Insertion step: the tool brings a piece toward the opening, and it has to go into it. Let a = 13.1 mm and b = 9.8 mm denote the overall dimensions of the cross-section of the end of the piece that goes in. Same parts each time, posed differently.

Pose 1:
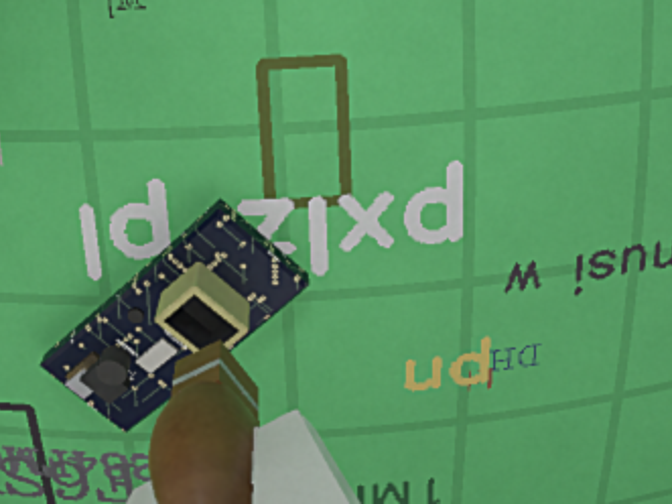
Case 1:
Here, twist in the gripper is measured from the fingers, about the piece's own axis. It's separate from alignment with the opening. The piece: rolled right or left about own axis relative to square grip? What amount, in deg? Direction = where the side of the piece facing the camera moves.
Right, 4 degrees
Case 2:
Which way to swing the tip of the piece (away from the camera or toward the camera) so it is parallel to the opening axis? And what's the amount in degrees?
Toward, 1 degree
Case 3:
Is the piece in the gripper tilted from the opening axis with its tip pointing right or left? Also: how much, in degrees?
Left, 2 degrees
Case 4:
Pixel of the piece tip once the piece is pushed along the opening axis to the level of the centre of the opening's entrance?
(225, 301)

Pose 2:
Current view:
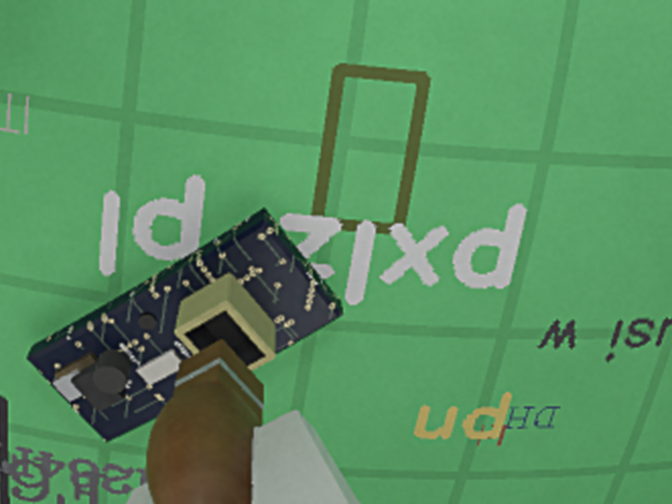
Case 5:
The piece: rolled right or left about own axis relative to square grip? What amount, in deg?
0 degrees
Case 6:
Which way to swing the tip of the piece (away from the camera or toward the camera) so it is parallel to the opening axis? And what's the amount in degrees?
0 degrees
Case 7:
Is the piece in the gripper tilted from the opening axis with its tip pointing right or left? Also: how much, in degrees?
0 degrees
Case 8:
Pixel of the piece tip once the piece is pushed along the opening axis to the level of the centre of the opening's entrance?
(224, 345)

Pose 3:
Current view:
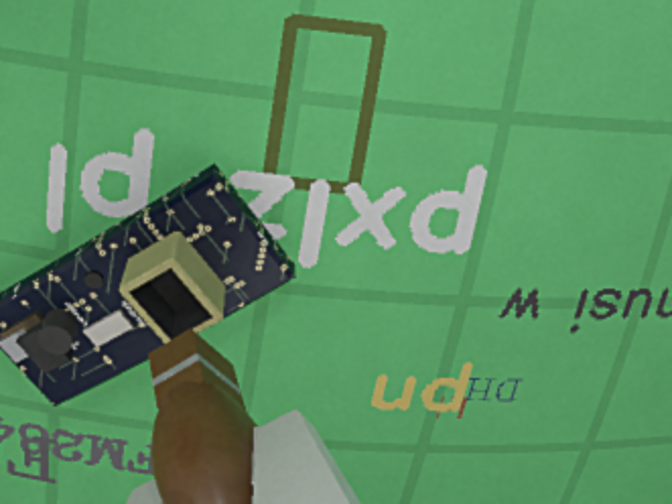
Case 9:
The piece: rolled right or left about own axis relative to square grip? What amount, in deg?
Right, 1 degree
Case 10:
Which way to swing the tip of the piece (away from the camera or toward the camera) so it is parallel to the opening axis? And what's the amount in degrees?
Away, 8 degrees
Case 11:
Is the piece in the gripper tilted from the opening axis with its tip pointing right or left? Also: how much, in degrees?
Left, 14 degrees
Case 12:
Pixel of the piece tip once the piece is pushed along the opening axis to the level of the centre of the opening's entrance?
(194, 331)

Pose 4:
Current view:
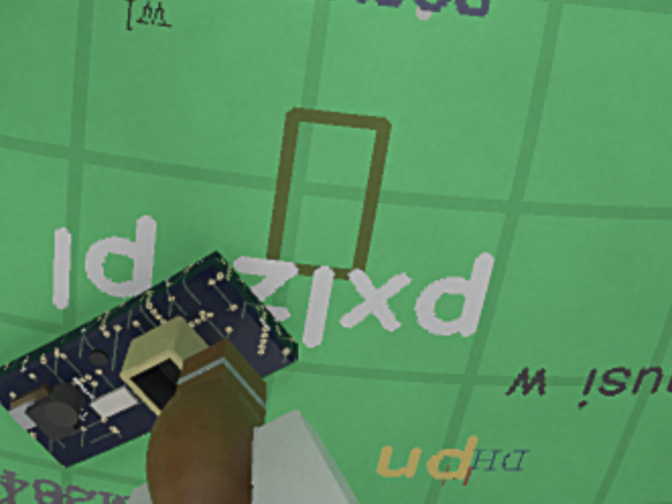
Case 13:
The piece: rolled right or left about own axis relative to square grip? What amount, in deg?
Right, 1 degree
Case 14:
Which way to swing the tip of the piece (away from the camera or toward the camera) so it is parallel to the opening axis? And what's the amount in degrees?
Toward, 2 degrees
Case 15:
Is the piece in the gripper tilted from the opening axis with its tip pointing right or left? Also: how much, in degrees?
Left, 1 degree
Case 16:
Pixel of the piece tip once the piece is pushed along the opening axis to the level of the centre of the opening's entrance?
(226, 366)
